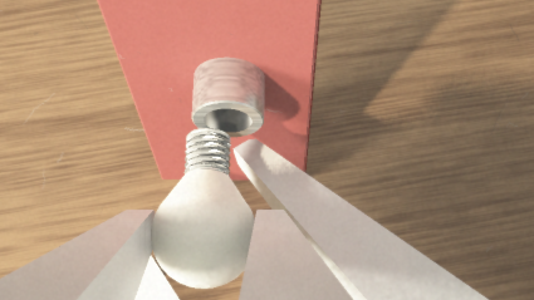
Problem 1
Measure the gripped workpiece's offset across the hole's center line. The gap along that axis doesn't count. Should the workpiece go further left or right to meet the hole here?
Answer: right
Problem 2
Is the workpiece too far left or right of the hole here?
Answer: left
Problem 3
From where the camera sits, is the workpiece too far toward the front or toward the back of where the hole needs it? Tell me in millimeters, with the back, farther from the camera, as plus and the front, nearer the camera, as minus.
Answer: +6 mm
